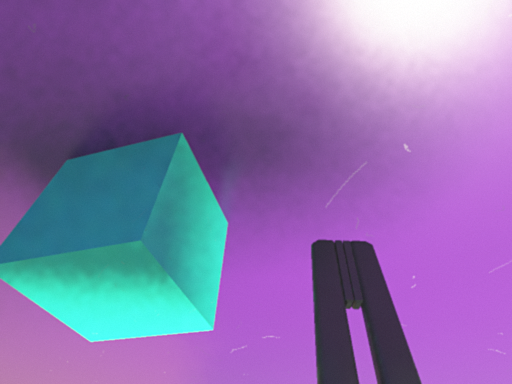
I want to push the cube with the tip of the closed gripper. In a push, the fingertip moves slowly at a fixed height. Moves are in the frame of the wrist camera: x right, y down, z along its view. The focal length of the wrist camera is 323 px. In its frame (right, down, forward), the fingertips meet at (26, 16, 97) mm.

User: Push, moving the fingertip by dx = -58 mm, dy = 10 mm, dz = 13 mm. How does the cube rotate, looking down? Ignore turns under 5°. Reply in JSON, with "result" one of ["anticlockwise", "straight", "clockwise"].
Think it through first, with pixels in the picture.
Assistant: The push goes from (340, 243) to (158, 268).
In the picture, it goes mostly left.
The center of mass is at (135, 239). Projected to the push's height, it's at (121, 274).
The push's line passes through the center of mass.
Pushing left, through the center of mass, slides it with almost no turn.
Answer: {"result": "straight"}

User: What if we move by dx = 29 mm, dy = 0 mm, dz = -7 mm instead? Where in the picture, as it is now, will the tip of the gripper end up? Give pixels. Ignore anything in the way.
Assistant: (448, 247)
